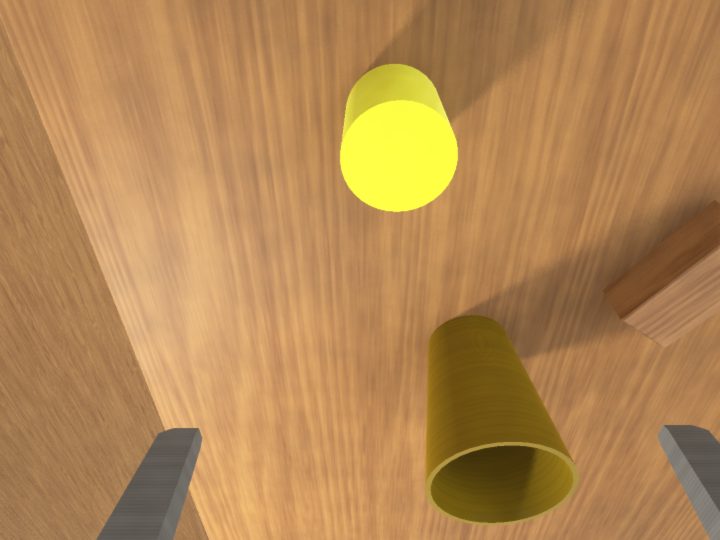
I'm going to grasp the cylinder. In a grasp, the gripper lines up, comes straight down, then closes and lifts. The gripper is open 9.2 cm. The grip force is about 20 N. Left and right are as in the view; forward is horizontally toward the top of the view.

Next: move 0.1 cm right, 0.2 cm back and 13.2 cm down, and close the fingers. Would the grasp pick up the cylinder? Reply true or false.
false

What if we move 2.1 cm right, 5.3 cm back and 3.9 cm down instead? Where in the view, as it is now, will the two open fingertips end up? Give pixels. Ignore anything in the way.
(326, 430) and (606, 428)

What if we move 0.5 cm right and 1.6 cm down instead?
(239, 374) and (646, 370)
